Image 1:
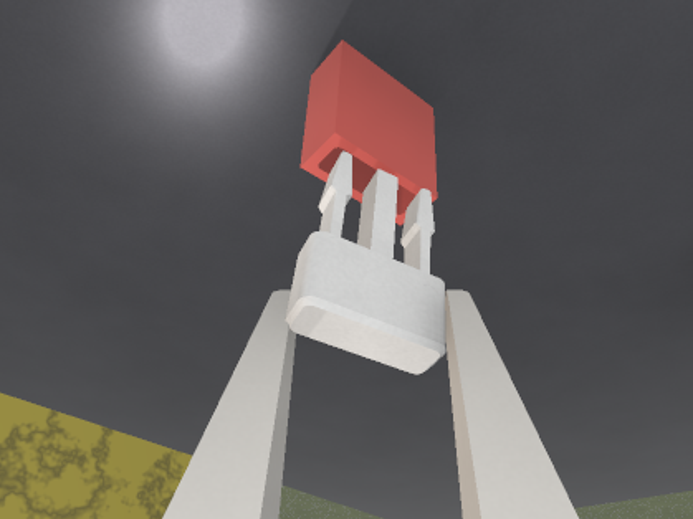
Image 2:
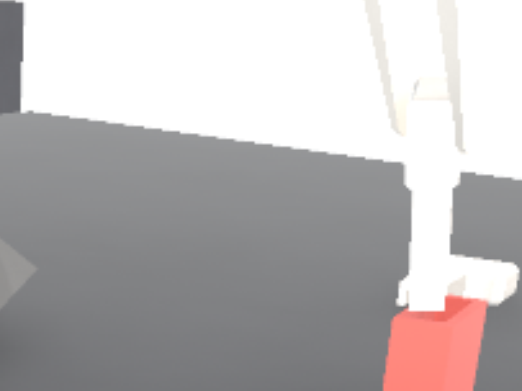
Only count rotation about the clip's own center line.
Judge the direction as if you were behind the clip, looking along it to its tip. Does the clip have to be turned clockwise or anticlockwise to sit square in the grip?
Anticlockwise
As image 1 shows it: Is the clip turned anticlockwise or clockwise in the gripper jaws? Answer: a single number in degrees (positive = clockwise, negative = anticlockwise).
27
